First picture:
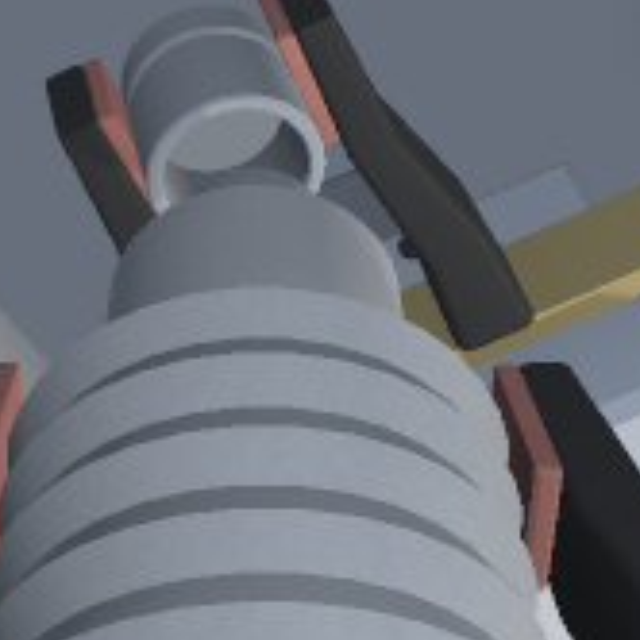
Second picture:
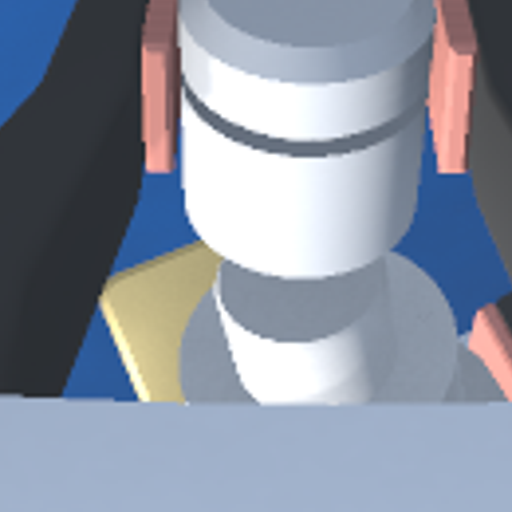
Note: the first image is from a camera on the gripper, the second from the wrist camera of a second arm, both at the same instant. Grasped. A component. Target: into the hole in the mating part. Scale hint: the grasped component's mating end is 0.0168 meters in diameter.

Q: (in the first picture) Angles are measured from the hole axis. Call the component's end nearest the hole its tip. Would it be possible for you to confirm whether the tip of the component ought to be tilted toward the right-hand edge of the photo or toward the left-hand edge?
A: It ought to be tilted toward the left-hand edge.

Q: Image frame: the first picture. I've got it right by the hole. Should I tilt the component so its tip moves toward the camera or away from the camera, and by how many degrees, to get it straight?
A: Tip toward the camera, 5°

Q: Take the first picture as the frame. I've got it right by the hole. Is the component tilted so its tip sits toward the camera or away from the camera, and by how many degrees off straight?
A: Tip away from the camera, 5°
